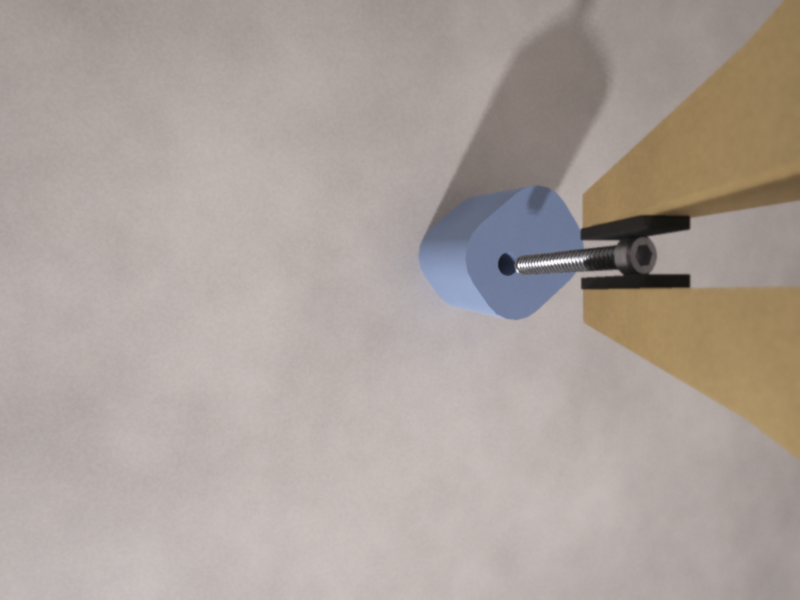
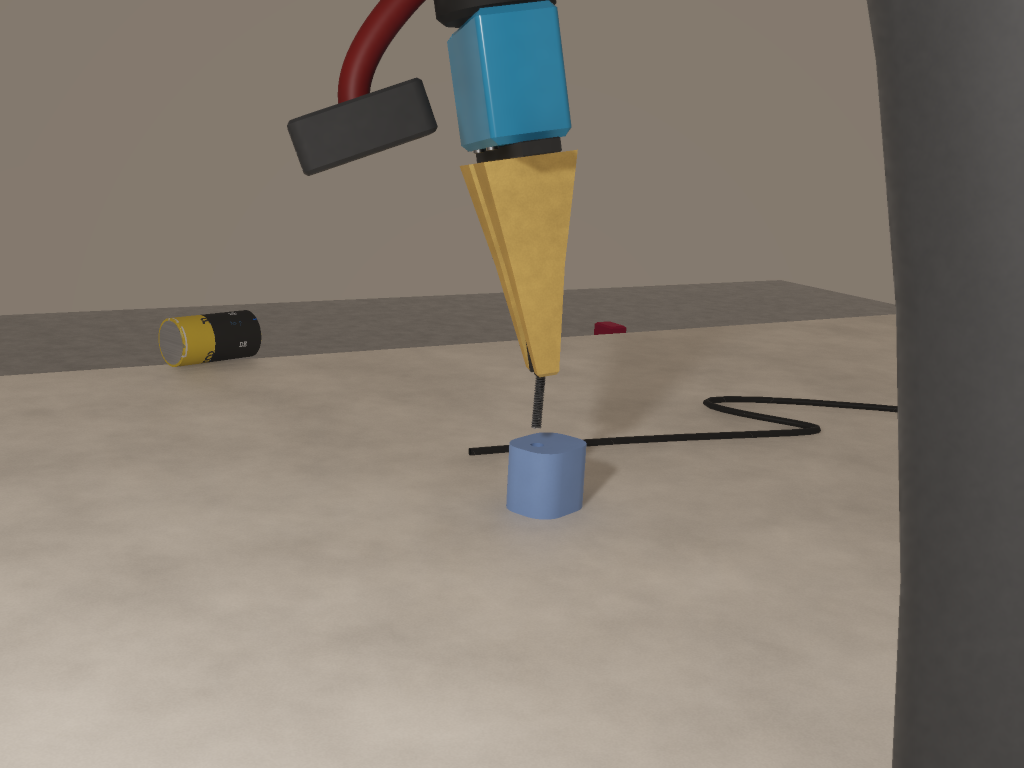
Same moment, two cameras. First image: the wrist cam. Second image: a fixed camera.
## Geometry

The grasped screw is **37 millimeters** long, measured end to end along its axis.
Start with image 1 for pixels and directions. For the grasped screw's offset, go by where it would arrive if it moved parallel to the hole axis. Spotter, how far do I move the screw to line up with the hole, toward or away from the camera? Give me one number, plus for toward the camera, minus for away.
-1.1 mm

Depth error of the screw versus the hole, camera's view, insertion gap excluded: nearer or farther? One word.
nearer

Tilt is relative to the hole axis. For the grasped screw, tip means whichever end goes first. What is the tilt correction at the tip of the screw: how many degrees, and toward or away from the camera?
3° away from the camera

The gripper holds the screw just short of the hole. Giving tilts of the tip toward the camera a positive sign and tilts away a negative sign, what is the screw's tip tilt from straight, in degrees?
+3°

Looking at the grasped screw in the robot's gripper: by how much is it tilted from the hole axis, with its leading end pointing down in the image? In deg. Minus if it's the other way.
5

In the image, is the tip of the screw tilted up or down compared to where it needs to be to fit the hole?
down

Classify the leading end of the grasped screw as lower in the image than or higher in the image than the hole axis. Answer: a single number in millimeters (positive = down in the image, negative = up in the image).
0.1

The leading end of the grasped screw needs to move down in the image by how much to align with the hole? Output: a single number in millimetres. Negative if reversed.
-0.1
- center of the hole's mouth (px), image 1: (508, 264)
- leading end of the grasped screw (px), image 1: (522, 265)
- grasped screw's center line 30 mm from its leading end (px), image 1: (613, 257)
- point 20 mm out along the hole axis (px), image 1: (555, 266)
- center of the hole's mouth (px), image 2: (537, 444)
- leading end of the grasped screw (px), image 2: (536, 427)
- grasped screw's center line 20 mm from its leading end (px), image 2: (539, 384)
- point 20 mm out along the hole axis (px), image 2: (539, 402)
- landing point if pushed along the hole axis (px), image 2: (535, 444)
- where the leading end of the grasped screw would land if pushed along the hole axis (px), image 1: (504, 264)

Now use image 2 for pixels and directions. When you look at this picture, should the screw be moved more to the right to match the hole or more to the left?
right

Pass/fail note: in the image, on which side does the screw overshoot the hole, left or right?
Left
